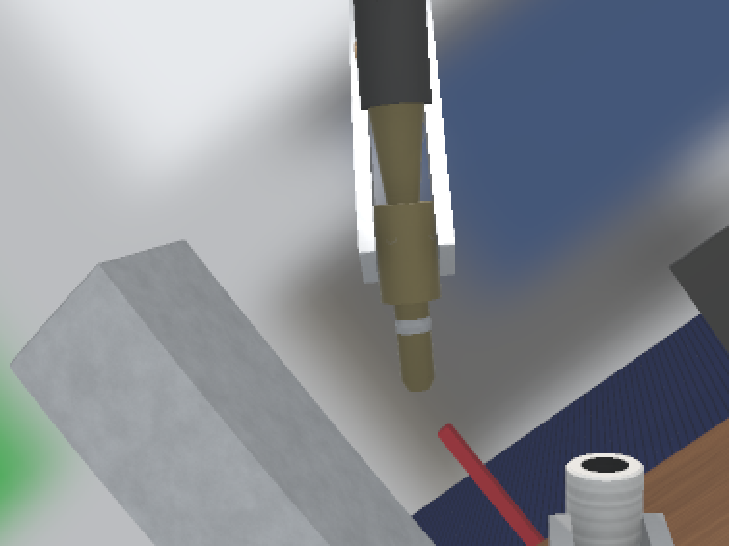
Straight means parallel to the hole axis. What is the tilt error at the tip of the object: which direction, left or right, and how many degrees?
Right, 2°
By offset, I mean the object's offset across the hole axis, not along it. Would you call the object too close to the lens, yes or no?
No
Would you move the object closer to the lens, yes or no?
Yes
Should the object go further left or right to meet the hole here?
right
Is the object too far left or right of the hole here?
left
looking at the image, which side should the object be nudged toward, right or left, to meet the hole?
right
